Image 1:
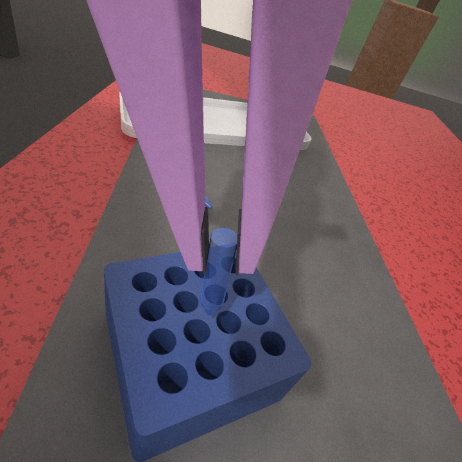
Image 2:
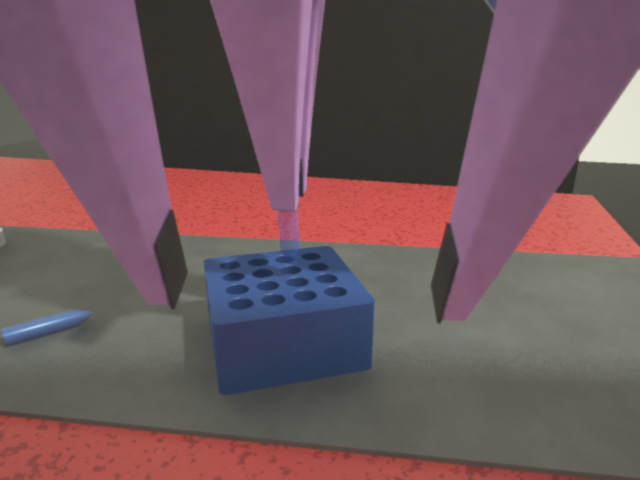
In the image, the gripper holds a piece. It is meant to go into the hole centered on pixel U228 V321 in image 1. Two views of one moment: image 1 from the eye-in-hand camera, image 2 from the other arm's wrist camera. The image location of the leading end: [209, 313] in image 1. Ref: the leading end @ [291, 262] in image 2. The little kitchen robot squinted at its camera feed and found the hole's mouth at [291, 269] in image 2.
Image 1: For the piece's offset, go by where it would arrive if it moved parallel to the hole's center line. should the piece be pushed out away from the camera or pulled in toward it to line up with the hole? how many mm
pushed out away from the camera, 5.5 mm
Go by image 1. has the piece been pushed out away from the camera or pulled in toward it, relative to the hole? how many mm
pulled in toward the camera, 5.5 mm
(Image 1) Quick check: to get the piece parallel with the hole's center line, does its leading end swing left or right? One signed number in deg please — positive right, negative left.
-5
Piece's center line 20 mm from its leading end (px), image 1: [215, 283]
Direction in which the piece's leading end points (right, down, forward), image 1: [-0.16, 0.76, 0.63]
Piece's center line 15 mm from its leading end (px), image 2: [289, 236]
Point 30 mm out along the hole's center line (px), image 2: [289, 217]
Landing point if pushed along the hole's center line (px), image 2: [291, 278]
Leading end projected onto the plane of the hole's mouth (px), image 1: [205, 323]
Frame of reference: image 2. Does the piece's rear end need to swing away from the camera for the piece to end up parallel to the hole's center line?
Yes
